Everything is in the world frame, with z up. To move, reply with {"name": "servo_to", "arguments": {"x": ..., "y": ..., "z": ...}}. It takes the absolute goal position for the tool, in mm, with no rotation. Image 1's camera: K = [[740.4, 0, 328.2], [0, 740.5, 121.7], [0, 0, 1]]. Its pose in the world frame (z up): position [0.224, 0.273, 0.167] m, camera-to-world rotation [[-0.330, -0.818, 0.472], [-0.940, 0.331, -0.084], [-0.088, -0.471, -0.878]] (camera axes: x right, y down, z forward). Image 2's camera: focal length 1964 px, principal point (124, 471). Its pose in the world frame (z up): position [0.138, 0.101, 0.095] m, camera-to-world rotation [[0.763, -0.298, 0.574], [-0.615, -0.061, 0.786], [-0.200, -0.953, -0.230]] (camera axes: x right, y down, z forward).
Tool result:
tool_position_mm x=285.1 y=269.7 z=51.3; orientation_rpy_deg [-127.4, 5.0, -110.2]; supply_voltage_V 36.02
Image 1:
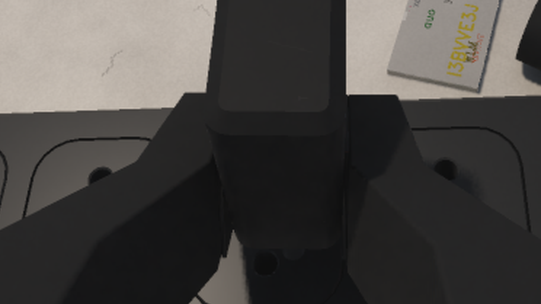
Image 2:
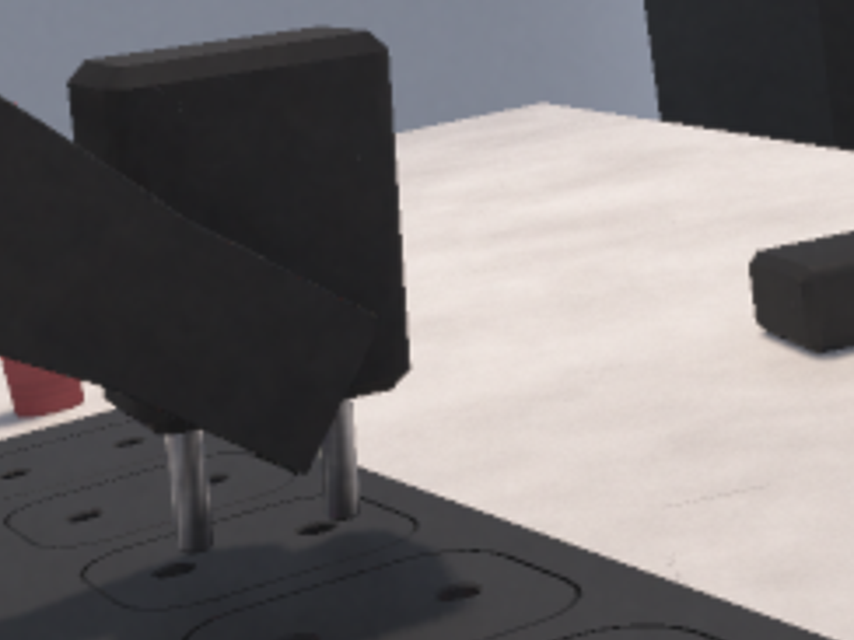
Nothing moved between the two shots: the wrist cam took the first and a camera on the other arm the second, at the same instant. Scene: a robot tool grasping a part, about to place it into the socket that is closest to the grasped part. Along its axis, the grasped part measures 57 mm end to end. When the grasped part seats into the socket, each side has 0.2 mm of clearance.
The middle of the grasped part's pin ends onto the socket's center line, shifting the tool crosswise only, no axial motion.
{"name": "servo_to", "arguments": {"x": 286.0, "y": 275.7, "z": 51.3}}
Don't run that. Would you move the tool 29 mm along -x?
{"name": "servo_to", "arguments": {"x": 256.1, "y": 269.7, "z": 51.3}}
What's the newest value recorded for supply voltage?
36.02 V
